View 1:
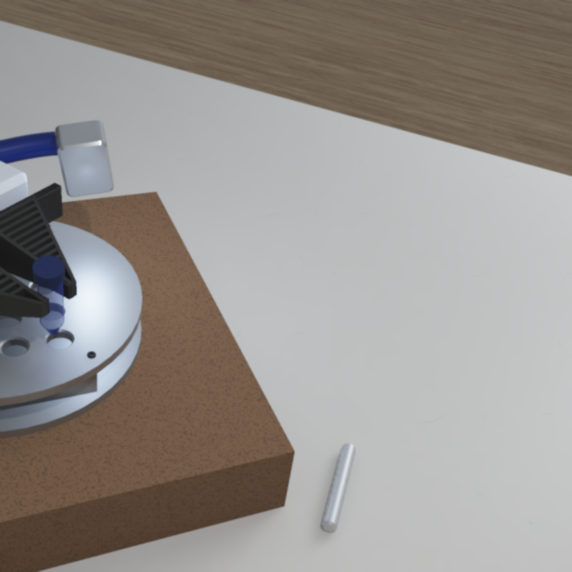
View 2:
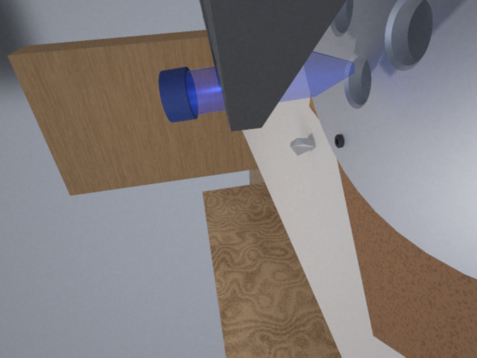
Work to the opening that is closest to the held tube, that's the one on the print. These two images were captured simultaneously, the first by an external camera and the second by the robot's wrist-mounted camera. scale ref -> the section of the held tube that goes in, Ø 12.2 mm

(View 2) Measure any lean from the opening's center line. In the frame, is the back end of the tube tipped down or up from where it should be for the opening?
down
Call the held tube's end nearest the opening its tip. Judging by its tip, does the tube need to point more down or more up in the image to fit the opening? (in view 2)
down
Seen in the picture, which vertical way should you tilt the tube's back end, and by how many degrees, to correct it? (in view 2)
Up, 3°
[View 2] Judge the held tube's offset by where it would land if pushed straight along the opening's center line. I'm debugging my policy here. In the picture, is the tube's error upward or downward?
Upward
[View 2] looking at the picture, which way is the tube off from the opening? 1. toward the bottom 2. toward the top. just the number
2
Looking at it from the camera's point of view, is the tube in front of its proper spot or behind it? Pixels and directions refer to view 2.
front
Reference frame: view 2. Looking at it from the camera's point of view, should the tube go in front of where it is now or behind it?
behind
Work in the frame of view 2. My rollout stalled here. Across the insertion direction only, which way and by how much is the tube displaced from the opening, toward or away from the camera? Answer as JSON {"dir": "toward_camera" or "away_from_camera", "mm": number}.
{"dir": "toward_camera", "mm": 2.0}
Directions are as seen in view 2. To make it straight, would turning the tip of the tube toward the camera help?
No
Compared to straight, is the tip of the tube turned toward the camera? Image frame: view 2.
Yes
